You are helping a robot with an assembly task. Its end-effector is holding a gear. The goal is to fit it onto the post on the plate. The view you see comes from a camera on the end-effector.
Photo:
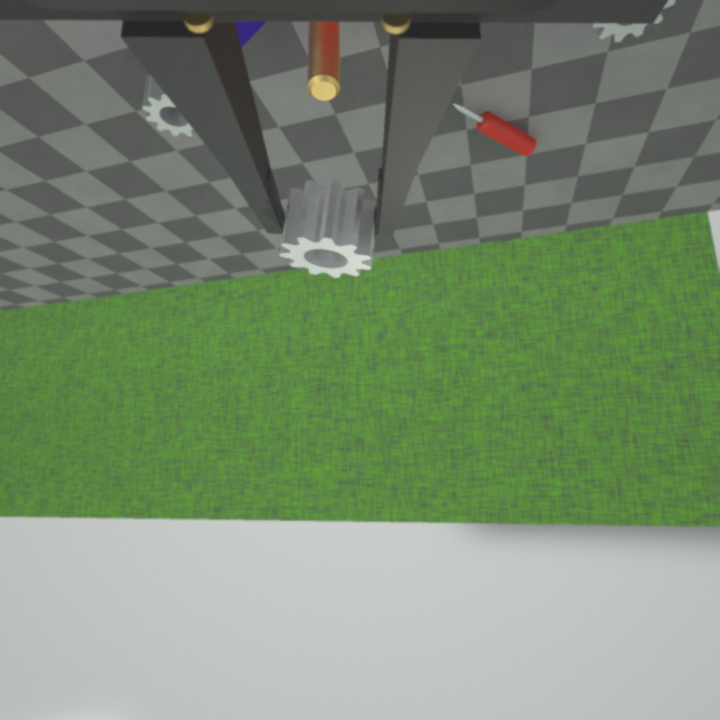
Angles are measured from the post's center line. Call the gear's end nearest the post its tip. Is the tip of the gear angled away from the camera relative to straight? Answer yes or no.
no

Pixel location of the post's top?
(323, 91)

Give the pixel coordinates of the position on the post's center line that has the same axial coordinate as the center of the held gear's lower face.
(323, 201)

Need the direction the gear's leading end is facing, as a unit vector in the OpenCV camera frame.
[0.11, -0.97, 0.21]

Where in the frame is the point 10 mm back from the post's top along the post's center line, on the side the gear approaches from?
(323, 113)

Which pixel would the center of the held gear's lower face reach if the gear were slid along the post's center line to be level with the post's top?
(333, 97)

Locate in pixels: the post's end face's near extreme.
(323, 81)

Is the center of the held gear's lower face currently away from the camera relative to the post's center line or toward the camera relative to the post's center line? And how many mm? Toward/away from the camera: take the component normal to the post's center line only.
2.9 mm away

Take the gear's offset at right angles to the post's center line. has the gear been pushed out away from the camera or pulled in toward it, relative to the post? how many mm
pushed out away from the camera, 2.9 mm

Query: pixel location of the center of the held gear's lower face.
(333, 205)

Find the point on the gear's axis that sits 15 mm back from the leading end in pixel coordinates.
(328, 242)

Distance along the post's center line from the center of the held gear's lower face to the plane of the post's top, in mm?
47.9 mm

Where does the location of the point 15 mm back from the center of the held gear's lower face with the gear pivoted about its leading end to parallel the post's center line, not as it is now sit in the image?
(333, 242)
